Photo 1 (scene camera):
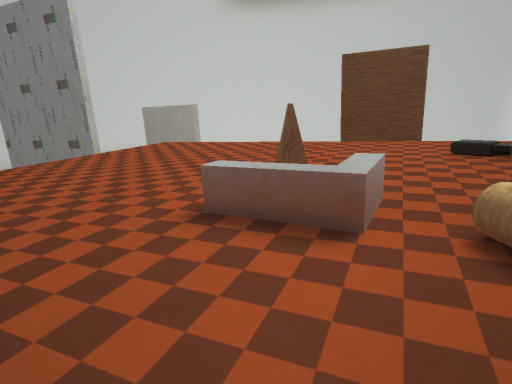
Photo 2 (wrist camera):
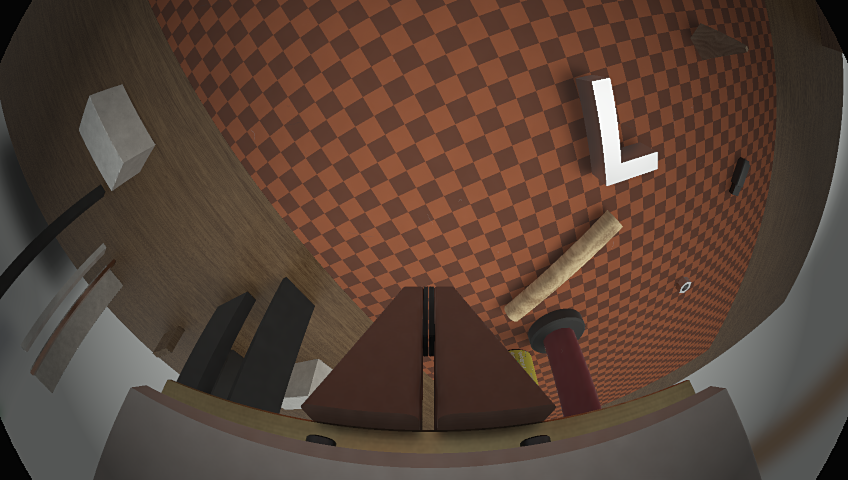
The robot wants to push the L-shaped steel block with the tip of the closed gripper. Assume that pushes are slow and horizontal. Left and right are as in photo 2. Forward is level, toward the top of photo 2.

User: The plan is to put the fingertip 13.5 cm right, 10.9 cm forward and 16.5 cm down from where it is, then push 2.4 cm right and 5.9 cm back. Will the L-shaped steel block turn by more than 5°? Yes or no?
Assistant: No
